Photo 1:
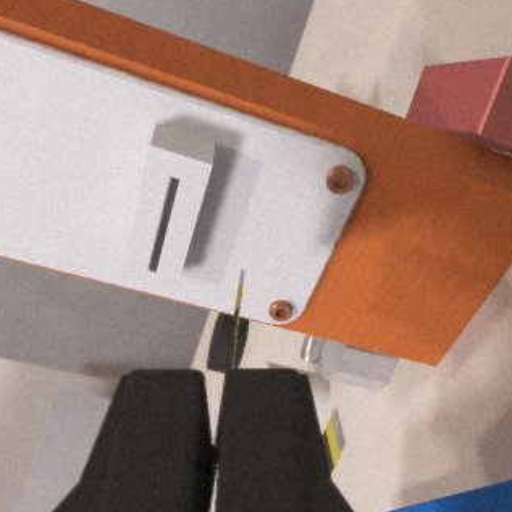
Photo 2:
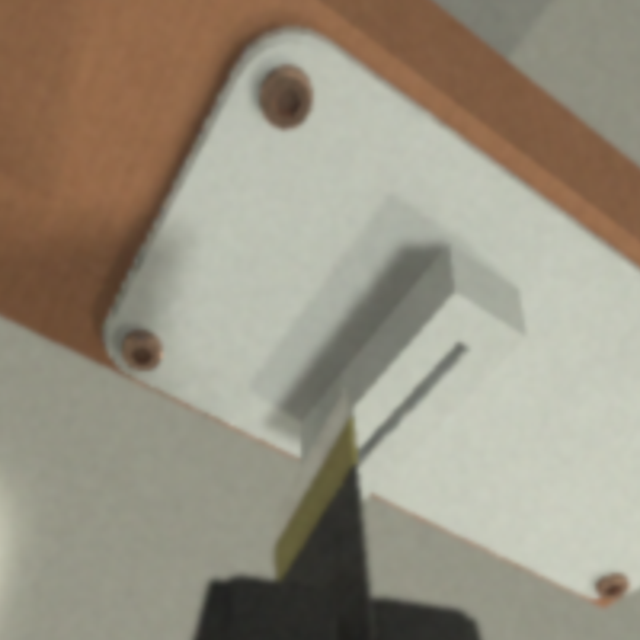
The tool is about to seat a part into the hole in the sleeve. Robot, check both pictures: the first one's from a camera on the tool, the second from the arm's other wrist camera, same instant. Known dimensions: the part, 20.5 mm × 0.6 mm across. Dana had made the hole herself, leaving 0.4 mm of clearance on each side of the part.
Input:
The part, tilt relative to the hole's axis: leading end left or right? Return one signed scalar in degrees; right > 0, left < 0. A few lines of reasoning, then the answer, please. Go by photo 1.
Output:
Leading end at x=237, y=317
30 mm back along its center line: x=216, y=454
If it were straight, that would be at x=229, y=457
The difference has a component of 13.7 px left
At about 7.19 px/mm, that's 13.7 / 7.19 = 1.9 mm
Its rear end leans asin(1.9 / 30) = 4° that way, so its leading end points right
Final answer: +4
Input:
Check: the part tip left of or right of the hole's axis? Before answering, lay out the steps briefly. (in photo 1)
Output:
Leading end at x=237, y=317, hole at x=163, y=228
Gap along the axis ≈ 18.8 mm
Pushed straight in, it lands at x=240, y=255
Its miss has a component of 80.6 px right
Scale that way ≈ 5.26 px/mm
Offset = 80.6 / 5.26 = 15.3 mm
Final answer: Right
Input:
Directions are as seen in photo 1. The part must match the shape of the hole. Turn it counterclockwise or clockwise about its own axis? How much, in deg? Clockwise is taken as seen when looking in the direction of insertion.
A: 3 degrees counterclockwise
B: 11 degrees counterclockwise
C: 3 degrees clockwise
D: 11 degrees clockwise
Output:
D
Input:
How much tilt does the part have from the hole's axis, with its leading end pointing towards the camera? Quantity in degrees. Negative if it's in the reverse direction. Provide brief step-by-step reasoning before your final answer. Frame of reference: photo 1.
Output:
If it were straight, the part would be seen about 41° from end-on
It's seen about 40° from end-on
Its rear end leans 41 - 40 = 1° closer to the camera, so its leading end points farther from the camera
Final answer: -1
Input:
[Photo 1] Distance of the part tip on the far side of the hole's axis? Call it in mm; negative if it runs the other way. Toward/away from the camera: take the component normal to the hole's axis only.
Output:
+3.3
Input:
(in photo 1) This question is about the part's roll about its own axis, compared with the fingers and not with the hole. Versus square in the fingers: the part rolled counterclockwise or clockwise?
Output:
Clockwise
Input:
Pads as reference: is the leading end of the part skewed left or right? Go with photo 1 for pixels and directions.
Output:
Right
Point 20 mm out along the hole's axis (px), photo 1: x=148, y=294
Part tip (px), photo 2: x=308, y=460
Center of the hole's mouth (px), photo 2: x=404, y=408
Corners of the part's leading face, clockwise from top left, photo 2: x=344, y=389, x=350, y=390, x=277, y=519, x=272, y=518
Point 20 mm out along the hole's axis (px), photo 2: x=413, y=528
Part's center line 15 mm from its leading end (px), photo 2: x=316, y=571
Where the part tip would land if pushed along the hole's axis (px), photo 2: x=308, y=344
